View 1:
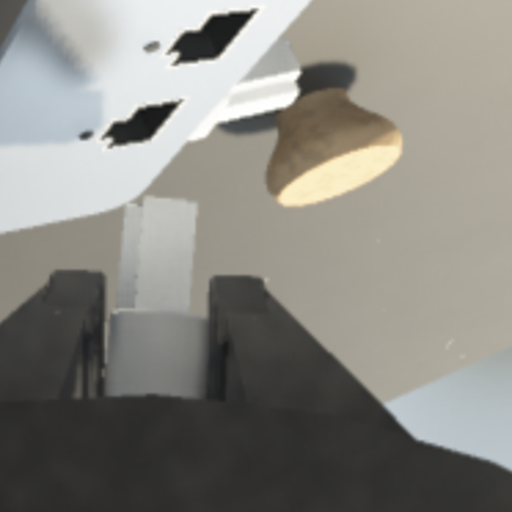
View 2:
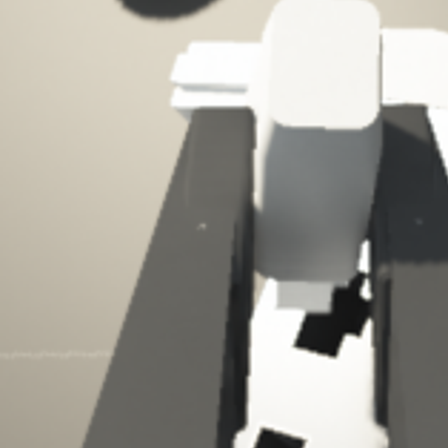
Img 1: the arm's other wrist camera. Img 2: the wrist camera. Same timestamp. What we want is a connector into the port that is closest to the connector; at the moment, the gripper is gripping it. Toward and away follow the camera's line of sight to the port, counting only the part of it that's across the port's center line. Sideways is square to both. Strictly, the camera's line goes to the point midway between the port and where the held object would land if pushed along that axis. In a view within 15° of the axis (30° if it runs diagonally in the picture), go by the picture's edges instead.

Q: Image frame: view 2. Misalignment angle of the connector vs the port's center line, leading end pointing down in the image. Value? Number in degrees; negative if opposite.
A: 18
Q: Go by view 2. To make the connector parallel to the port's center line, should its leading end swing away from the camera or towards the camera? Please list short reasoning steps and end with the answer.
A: Leading end at (303, 266)
30 mm back along its center line: (315, 154)
If it were straight, that would be at (196, 161)
The difference has a component of 64.9 px towards the camera
At about 7.44 px/mm, that's 64.9 / 7.44 = 8.7 mm
Its tail end leans asin(8.7 / 30) = 17° that way, so its leading end points away from the camera
Answer: Towards
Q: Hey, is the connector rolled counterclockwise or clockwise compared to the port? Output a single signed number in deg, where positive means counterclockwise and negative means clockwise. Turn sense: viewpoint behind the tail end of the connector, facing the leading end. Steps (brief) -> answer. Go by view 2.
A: Across its leading end, its midline runs from (267, 265) to (338, 267)
Matched to the port, that would run from (270, 253) to (336, 279)
So it's rolled about 21° counterclockwise
Answer: 21
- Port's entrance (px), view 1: (144, 124)
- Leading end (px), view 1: (168, 213)
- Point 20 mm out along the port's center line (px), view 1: (199, 263)
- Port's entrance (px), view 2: (330, 309)
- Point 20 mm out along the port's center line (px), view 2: (268, 250)
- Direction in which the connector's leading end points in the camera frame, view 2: [-0.13, 0.58, 0.81]
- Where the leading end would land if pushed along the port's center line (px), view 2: (339, 301)
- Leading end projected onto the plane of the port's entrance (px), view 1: (135, 129)
